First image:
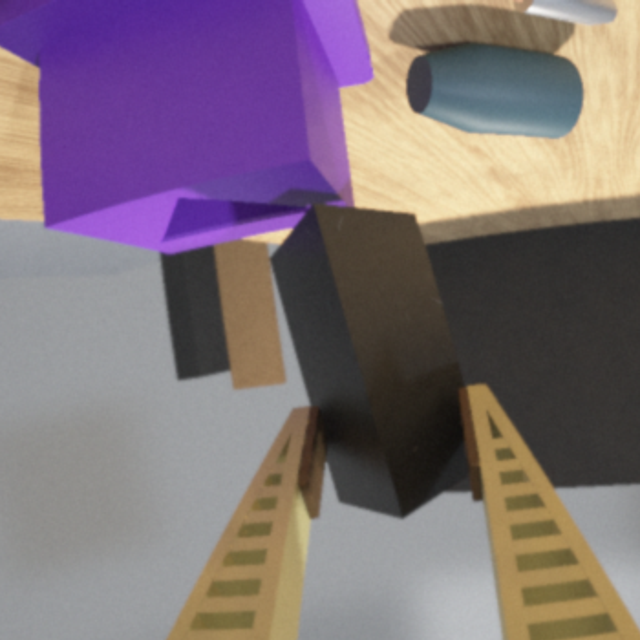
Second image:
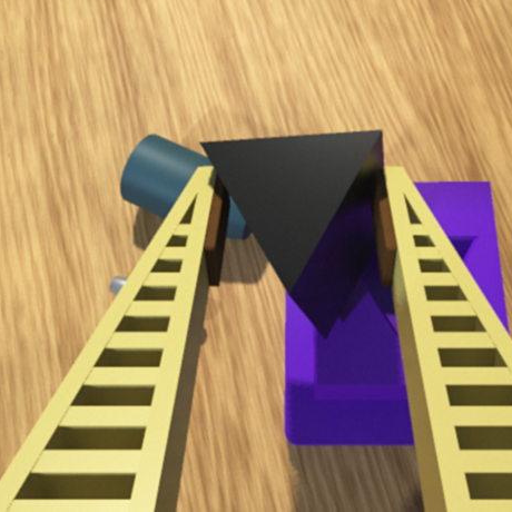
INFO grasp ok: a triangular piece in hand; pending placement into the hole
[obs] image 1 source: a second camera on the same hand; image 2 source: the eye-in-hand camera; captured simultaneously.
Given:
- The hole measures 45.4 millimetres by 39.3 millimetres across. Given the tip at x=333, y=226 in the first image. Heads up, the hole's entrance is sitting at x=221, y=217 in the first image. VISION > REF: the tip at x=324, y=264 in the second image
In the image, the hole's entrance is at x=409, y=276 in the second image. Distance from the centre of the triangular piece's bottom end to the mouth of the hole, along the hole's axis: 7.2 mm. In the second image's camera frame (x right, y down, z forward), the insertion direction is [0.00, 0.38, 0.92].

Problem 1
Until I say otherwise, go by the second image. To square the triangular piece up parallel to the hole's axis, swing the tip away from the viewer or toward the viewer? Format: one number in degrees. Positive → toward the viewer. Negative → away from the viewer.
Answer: 6
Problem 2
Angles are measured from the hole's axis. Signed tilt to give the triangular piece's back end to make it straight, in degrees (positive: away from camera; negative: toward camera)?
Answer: +6°
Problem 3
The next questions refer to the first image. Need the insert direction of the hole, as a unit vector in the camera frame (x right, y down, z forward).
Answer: [-0.13, -0.97, -0.18]
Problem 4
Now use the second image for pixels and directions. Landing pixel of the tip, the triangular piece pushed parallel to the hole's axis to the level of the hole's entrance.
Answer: x=323, y=271
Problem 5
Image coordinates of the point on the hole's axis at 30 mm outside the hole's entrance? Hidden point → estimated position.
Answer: x=426, y=246
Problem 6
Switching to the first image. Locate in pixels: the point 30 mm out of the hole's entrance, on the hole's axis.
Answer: x=236, y=333
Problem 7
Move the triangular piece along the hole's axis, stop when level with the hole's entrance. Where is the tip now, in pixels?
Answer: x=329, y=198
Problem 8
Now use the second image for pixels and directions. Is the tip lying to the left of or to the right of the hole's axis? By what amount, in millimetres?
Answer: left, 26.7 mm
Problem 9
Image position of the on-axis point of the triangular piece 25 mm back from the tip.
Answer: x=314, y=242
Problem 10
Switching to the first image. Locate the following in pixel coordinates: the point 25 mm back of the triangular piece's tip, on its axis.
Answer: x=360, y=322
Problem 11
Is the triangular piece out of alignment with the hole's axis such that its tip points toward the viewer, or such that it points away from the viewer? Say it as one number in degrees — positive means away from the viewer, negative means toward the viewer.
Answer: 5
